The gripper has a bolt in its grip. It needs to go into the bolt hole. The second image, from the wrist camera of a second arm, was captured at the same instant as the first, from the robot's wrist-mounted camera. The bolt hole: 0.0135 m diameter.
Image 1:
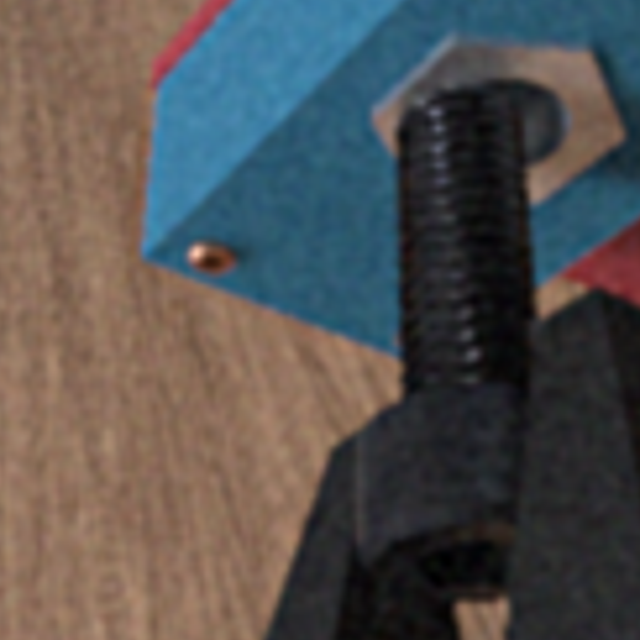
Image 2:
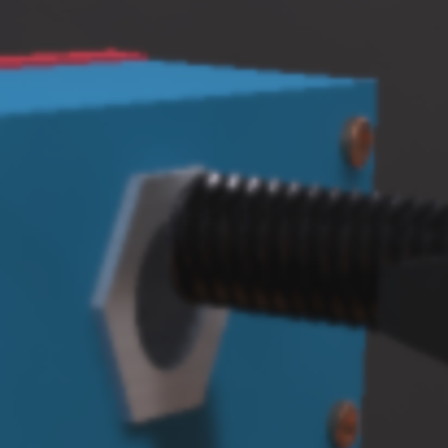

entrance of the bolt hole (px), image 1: (499, 128)
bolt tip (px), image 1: (459, 126)
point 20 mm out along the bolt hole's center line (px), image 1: (518, 302)
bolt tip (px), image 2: (197, 238)
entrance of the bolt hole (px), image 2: (172, 294)
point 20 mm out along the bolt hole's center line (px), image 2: (381, 318)
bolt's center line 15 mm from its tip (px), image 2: (350, 259)
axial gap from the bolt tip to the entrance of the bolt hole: 2.3 mm
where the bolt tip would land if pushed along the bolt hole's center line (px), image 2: (174, 236)
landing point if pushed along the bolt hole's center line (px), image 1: (457, 107)

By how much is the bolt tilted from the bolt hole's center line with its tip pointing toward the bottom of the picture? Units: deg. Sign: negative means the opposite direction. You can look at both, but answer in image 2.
-1.2

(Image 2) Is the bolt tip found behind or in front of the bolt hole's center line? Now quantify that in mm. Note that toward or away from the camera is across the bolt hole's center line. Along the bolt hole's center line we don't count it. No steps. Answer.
in front, 0.8 mm

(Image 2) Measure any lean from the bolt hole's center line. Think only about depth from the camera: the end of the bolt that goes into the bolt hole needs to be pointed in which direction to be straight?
Toward the camera

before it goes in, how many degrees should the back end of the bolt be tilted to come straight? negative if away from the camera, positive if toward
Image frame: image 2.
-3.0°
